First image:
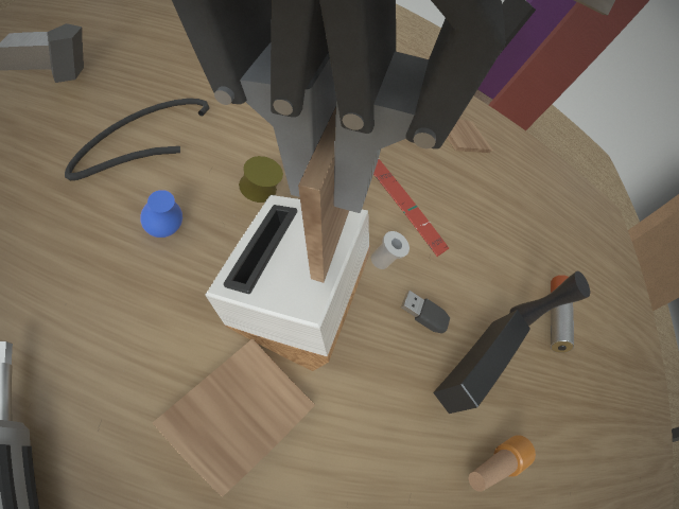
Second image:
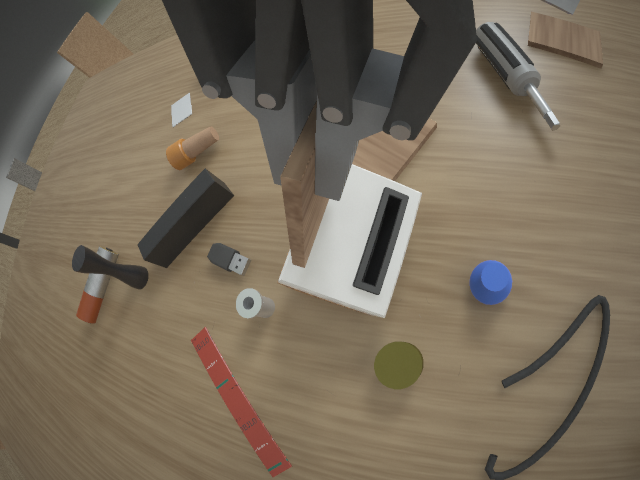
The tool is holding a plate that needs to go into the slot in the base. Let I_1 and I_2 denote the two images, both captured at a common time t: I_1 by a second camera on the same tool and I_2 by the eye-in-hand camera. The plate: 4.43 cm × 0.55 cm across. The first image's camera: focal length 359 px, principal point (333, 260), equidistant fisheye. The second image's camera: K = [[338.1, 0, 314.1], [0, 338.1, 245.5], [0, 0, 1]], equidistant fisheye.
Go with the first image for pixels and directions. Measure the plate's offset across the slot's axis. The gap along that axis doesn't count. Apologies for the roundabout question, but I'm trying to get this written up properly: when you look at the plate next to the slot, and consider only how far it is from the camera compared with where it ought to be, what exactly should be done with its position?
Move it farther from the camera
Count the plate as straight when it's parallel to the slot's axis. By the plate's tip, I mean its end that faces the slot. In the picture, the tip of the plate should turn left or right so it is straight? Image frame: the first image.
right
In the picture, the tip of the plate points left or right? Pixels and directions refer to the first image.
left
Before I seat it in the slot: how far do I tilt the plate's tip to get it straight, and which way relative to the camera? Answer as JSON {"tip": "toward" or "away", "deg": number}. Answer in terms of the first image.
{"tip": "toward", "deg": 17}
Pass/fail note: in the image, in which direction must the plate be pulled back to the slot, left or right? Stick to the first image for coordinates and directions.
Left
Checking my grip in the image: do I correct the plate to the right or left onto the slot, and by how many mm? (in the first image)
Left, 32 mm
